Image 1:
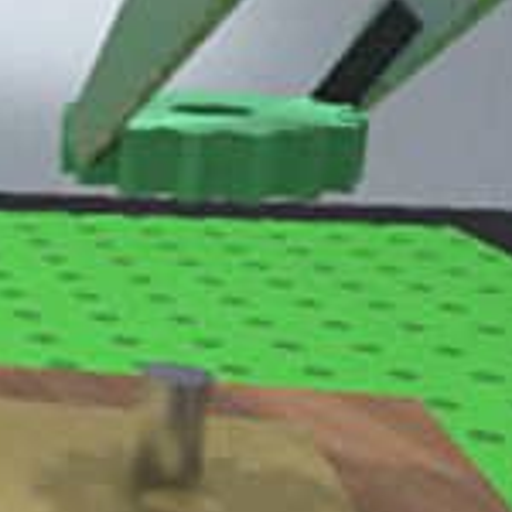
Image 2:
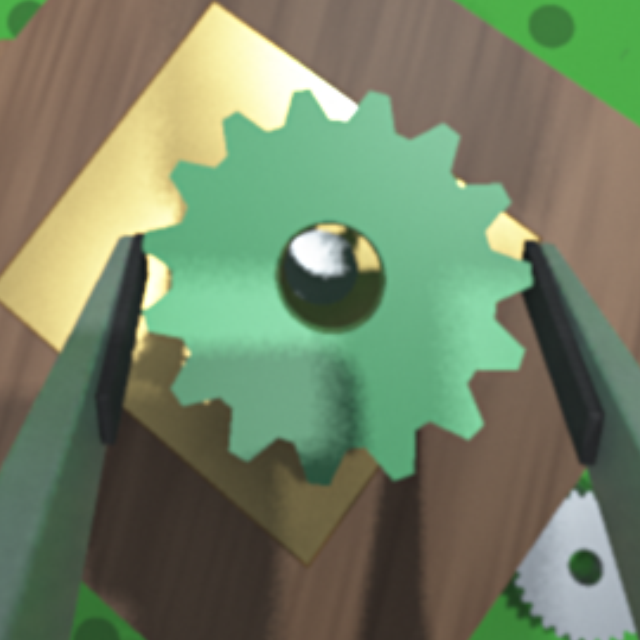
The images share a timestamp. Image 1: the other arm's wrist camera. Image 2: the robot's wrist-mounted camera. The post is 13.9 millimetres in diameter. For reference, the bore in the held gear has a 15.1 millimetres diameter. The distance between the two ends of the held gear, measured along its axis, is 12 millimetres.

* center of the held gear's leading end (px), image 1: (206, 173)
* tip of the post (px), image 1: (179, 373)
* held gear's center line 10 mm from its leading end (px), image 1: (211, 119)
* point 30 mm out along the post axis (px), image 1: (200, 221)
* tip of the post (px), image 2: (321, 267)
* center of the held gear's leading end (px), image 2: (329, 275)
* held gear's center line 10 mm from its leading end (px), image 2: (330, 277)
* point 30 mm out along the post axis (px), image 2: (327, 273)
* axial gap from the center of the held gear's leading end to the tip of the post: 38.9 mm
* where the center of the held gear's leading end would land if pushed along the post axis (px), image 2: (321, 267)
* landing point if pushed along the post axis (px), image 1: (178, 373)
